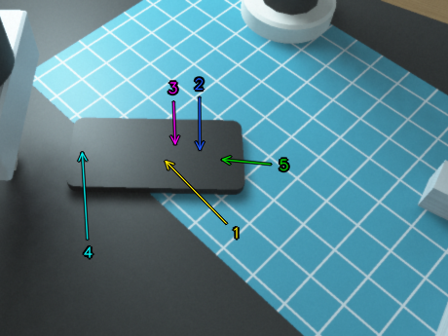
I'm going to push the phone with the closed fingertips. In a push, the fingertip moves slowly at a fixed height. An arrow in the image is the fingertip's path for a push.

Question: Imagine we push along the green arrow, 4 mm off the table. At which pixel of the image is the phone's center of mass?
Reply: (156, 154)

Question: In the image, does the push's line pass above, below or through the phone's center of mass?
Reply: Through it

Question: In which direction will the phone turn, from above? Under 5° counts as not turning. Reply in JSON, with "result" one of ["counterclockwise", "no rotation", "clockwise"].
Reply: {"result": "no rotation"}
